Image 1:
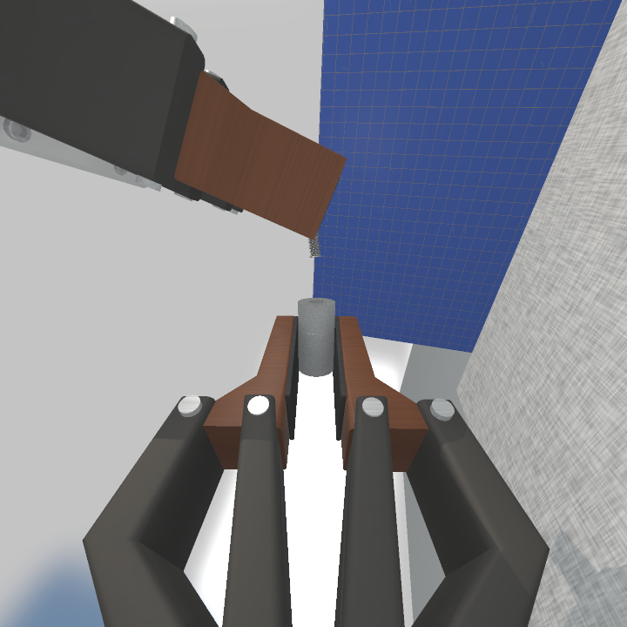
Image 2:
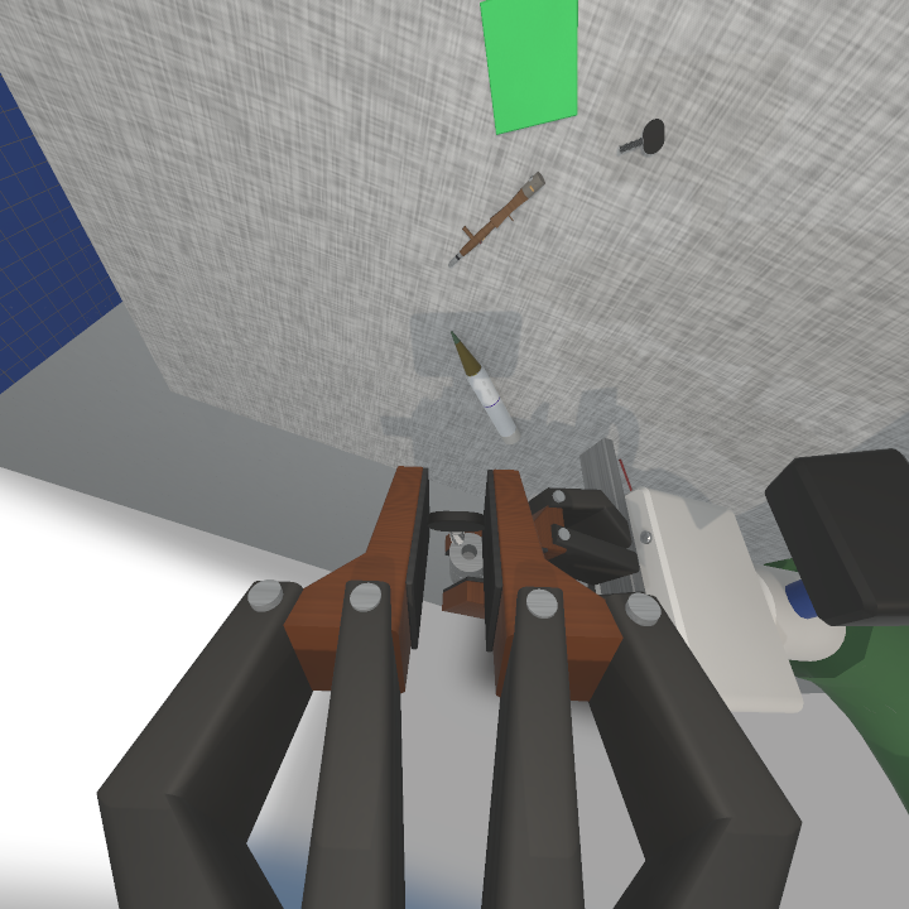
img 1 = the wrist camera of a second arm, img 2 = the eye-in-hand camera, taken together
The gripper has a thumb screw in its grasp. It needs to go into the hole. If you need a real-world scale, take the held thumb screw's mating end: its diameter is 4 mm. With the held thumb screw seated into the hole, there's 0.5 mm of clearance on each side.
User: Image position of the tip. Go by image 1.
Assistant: (315, 257)

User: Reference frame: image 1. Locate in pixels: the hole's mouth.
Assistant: (316, 301)

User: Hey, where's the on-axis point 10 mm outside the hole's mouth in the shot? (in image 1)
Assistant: (316, 270)

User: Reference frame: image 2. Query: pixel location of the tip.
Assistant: (457, 537)

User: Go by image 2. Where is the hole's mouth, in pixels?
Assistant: (469, 551)

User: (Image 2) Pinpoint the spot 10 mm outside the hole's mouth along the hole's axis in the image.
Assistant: (470, 541)

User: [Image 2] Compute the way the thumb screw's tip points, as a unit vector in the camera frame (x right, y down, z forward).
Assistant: [0.02, 0.43, 0.90]

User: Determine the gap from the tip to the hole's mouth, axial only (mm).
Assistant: 14 mm

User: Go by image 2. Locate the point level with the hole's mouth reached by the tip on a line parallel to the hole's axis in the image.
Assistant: (456, 553)

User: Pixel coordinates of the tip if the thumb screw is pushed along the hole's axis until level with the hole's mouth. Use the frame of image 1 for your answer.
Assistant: (315, 299)

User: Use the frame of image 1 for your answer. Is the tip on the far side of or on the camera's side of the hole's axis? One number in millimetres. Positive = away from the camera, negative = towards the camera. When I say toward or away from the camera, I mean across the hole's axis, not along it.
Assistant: 4

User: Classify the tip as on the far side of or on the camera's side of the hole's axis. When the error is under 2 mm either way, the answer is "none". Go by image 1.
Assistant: Far side

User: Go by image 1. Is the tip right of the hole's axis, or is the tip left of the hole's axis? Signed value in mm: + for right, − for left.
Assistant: -1

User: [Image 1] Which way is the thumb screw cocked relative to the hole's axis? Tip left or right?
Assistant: Right

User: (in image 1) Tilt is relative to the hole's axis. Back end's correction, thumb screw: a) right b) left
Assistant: a

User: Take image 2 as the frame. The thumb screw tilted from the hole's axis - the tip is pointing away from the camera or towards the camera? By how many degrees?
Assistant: Away, 6°

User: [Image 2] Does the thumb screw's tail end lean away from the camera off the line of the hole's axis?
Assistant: No

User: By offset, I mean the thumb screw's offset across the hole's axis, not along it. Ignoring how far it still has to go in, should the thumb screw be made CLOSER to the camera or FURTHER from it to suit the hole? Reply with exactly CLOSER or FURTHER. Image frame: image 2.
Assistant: FURTHER
